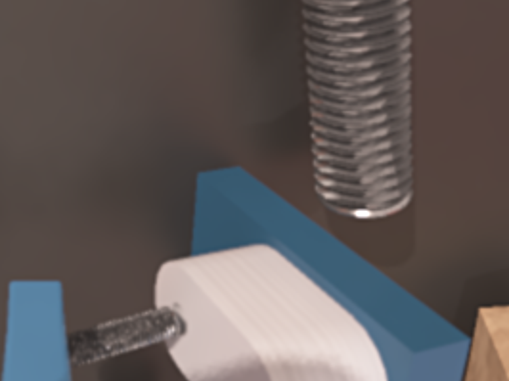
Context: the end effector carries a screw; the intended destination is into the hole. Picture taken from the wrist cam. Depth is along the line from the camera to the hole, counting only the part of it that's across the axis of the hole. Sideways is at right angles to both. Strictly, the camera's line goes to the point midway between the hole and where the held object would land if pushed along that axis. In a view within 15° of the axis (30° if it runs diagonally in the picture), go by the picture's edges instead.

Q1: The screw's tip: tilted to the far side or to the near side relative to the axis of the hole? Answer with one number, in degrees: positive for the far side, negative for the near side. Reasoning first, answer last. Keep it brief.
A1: If it were straight, the screw would be seen about 66° from end-on
It's seen about 64° from end-on
Its tail end leans 66 - 64 = 2° to the near side, so its tip points to the far side
Final answer: 2
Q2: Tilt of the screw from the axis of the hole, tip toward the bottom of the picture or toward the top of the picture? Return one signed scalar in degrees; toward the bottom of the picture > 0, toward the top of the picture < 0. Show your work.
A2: Tip at [171, 321]
20 mm back along its center line: [77, 348]
If it were straight, that would be at [74, 342]
The difference has a component of 6.5 px toward the bottom of the picture
At about 5.7 px/mm, that's 6.5 / 5.7 = 1.1 mm
Its tail end leans asin(1.1 / 20) = 3° that way, so its tip points toward the top of the picture
Final answer: -3
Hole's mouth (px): [179, 319]
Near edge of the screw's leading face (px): [178, 319]
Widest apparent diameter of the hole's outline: 34 px
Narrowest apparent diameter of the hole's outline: 13 px
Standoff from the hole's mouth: 1.6 mm
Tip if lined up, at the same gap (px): [171, 321]
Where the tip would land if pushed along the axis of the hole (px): [179, 319]
